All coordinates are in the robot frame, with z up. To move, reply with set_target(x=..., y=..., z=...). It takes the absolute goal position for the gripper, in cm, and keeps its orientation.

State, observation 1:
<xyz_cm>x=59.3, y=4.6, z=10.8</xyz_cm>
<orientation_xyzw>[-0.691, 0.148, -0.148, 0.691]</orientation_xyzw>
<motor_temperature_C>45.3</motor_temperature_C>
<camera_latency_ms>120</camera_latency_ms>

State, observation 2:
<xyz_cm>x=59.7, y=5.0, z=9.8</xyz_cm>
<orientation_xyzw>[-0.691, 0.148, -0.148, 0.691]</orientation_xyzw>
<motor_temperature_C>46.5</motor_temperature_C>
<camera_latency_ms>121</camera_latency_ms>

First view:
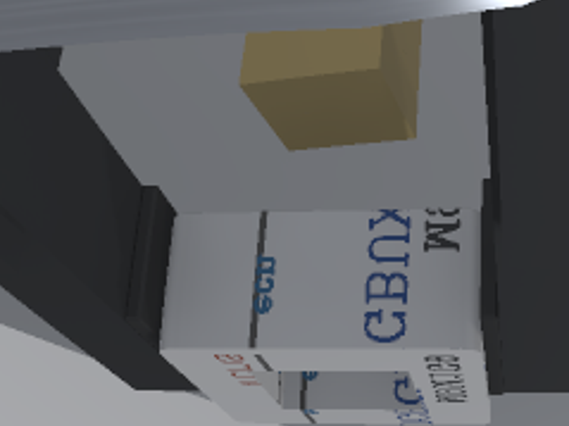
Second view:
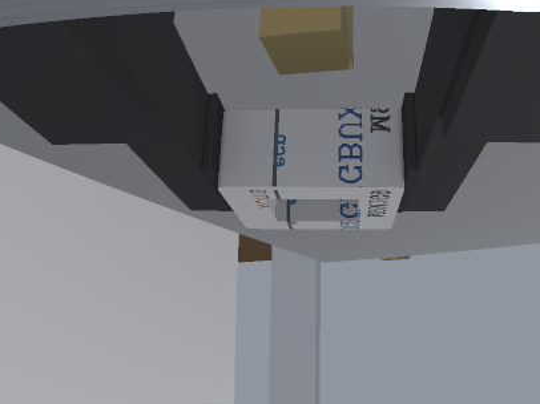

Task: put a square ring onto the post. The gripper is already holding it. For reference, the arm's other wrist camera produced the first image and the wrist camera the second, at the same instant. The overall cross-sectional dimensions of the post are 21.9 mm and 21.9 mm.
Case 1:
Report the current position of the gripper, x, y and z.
x=59.7, y=5.0, z=9.8
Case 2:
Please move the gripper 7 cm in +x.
set_target(x=66.7, y=5.0, z=9.8)
